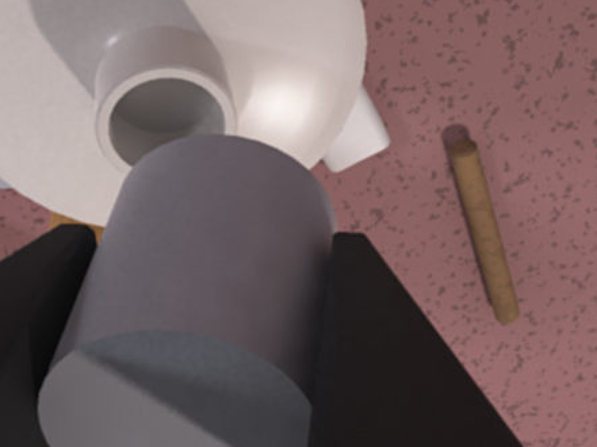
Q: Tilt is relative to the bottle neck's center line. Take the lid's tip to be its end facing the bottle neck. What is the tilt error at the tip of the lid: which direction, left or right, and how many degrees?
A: Right, 14°
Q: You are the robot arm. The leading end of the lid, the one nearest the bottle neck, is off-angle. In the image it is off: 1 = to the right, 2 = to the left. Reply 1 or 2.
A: 1
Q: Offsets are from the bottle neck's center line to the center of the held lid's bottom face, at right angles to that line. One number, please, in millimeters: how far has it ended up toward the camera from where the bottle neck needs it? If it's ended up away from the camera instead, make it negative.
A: +1.5 mm
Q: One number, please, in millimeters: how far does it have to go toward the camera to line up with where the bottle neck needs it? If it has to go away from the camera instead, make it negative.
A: -1.5 mm
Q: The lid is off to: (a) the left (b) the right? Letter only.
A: b
